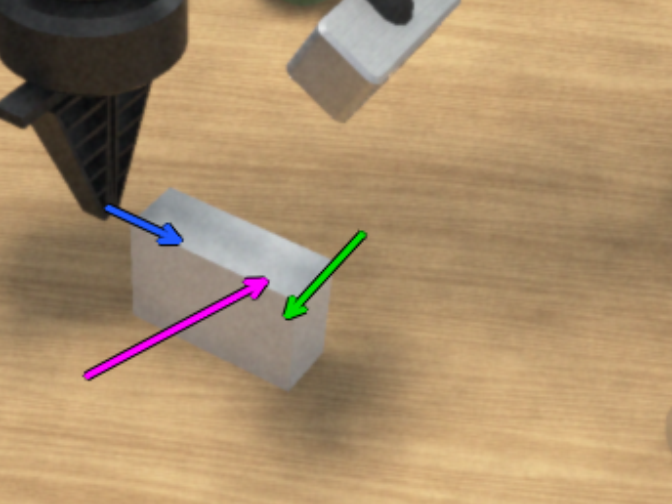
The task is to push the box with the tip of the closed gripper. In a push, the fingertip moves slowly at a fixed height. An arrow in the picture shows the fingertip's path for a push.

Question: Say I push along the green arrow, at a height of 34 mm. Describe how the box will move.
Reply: It slides, and turns clockwise by about 35° (seen from above).
